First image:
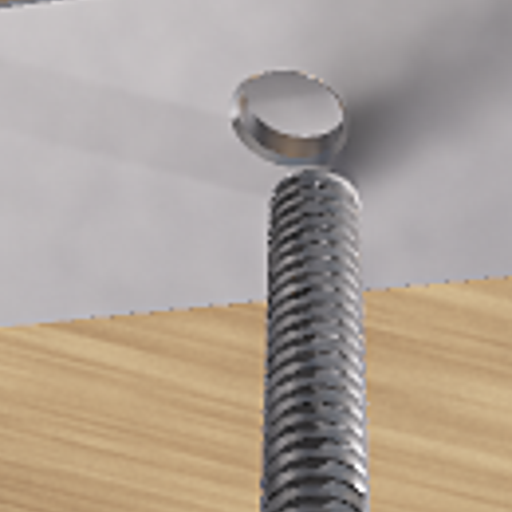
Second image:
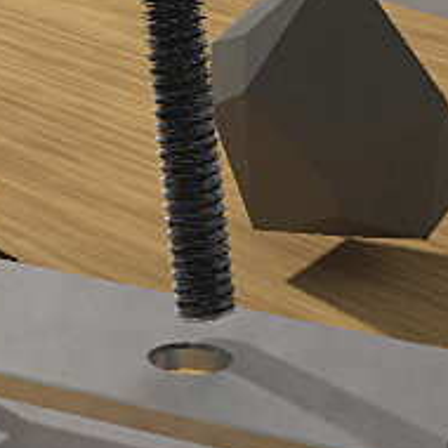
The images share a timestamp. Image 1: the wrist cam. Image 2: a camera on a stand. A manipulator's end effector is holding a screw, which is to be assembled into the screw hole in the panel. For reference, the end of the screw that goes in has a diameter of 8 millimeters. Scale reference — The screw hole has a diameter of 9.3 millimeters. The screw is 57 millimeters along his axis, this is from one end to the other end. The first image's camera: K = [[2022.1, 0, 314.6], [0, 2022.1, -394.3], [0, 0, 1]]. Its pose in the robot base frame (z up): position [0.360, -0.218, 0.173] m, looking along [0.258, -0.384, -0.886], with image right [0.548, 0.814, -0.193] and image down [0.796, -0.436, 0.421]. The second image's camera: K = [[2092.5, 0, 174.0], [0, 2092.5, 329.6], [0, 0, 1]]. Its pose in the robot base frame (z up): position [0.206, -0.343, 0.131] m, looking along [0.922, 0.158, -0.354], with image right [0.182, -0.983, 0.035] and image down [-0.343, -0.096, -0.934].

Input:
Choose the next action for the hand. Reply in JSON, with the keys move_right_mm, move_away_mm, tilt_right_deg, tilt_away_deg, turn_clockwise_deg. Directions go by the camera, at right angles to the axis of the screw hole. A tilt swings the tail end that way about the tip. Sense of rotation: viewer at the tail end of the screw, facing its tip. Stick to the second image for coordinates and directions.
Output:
{"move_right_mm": -1.7, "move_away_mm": -6.2, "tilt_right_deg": 8, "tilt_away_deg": -7, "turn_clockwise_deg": 0}
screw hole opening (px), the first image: [289, 119]
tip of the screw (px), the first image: [315, 202]
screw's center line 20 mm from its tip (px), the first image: [315, 383]
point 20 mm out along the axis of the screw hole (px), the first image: [236, 286]
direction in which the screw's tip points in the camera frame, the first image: [0.00, -0.42, 0.91]
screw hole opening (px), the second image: [190, 358]
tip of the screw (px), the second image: [206, 314]
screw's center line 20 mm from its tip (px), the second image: [189, 154]
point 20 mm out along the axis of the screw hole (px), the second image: [196, 199]
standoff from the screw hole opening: 3.4 mm
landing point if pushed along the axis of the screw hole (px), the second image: [205, 340]
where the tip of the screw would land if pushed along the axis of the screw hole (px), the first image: [322, 175]
